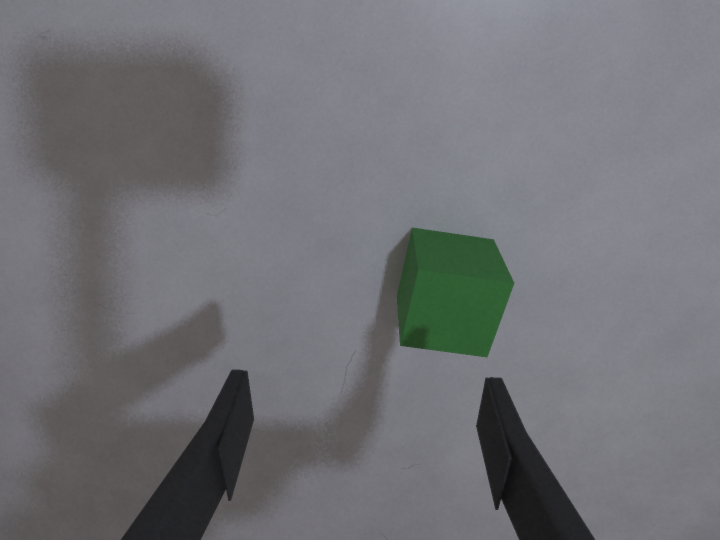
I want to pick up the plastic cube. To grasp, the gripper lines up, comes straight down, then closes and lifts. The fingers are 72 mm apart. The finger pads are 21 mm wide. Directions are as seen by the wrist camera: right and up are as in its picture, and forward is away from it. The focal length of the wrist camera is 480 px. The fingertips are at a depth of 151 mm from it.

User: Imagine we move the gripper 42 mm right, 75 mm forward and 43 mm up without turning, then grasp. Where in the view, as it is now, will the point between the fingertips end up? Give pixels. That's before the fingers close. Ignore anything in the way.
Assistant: (452, 264)

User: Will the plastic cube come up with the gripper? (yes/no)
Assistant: yes
